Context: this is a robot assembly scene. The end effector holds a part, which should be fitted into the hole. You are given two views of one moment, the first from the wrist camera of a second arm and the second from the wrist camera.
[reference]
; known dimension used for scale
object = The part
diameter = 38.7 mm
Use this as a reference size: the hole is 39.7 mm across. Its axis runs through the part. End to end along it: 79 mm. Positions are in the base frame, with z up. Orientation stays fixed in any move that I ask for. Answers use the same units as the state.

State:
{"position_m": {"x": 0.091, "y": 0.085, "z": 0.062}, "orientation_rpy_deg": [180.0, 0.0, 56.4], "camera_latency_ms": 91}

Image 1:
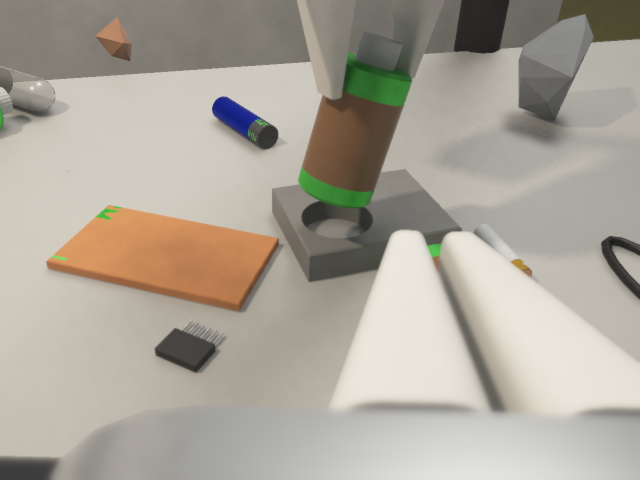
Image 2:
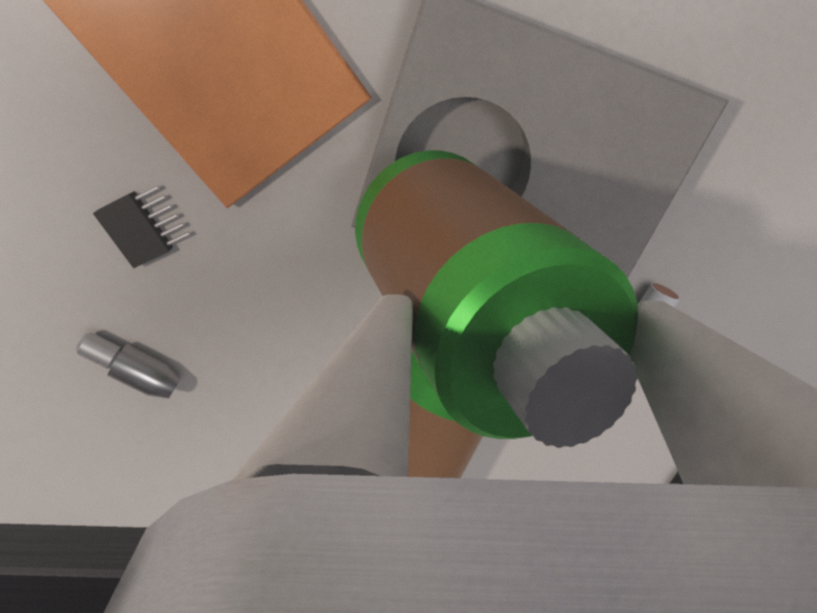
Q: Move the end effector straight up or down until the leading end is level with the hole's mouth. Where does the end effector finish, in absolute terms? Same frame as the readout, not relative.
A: {"x": 0.091, "y": 0.085, "z": 0.039}
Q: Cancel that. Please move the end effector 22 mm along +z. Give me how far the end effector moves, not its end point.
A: {"x": 0.000, "y": 0.000, "z": 0.022}
